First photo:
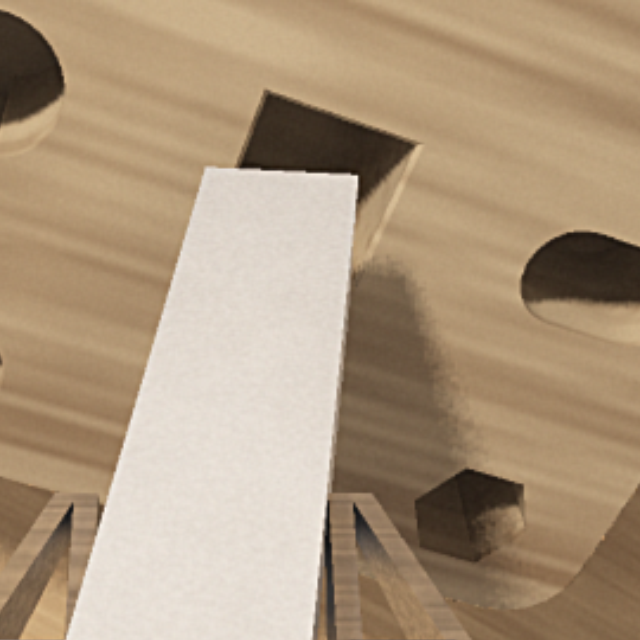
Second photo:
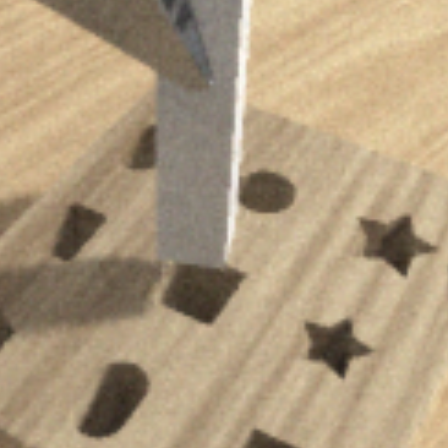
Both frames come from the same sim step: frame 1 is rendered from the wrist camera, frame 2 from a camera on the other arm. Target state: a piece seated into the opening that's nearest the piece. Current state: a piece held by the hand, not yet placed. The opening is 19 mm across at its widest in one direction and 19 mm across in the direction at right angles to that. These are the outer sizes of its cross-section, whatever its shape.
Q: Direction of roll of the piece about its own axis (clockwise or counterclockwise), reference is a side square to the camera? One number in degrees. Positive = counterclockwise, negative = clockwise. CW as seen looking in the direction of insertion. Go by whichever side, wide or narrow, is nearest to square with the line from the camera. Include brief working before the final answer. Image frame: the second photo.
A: Across its tip, its midline runs from (166, 241) to (226, 249)
Square to the camera, that would run from (165, 244) to (226, 246)
So it's rolled about 9° clockwise
Answer: -9

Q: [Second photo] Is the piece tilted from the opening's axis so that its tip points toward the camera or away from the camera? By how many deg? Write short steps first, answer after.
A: Tip at (196, 245)
50 mm back along its center line: (203, 70)
If it were straight, that would be at (198, 84)
The difference has a component of 16.2 px away from the camera
At about 2.69 px/mm, that's 16.2 / 2.69 = 6.0 mm
Its rear end leans asin(6.0 / 50) = 7° that way, so its tip points toward the camera
Answer: Toward, 7°

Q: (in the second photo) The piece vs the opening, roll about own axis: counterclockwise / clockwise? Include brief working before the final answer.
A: Across its tip, its midline runs from (166, 241) to (226, 249)
Matched to the opening, that would run from (170, 235) to (223, 255)
So it's rolled about 19° counterclockwise
Answer: Counterclockwise

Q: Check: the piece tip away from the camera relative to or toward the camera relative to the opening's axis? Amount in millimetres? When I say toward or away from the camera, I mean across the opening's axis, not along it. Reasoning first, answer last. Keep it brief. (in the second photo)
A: The second photo: tip at (196, 245), opening at (195, 285)
The first photo: tip at (280, 237), opening at (313, 193)
Let g be the gap along the axis, d the offset away from the second photo's camera, and s the offset to the right in the second photo
s ≈ 0.1 mm
In the second photo it looks 10.1 mm out along the axis: 0.66 g + 0.76 d = 10.1
In the first photo it looks -4.4 mm across the axis (right is positive): -1.0 d - 0.01 s = -4.4
Solving: g = 10.2 mm, d = 4.4 mm
Answer: Away, 4.4 mm

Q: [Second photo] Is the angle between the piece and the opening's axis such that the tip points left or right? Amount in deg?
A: Left, 1°

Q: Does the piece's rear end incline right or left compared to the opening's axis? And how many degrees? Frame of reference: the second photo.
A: Right, 1°

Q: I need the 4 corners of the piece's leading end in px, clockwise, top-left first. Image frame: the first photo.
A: (214, 171), (349, 179), (341, 299), (214, 291)

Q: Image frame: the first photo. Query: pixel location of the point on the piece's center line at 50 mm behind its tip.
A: (232, 497)

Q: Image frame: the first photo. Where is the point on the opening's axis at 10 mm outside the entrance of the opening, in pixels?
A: (317, 231)

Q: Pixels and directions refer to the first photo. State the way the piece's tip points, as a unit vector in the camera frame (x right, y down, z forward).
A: [0.12, -0.65, 0.75]

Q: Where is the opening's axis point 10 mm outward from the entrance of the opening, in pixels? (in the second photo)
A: (195, 258)

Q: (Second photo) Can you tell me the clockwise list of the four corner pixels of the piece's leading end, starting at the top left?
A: (172, 222), (230, 230), (221, 268), (160, 260)

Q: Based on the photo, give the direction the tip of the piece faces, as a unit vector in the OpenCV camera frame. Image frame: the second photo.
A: [-0.03, 0.73, 0.68]

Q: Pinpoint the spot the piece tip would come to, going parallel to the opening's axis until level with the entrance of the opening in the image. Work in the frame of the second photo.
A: (195, 272)

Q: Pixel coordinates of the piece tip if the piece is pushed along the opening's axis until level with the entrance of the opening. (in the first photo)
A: (276, 198)
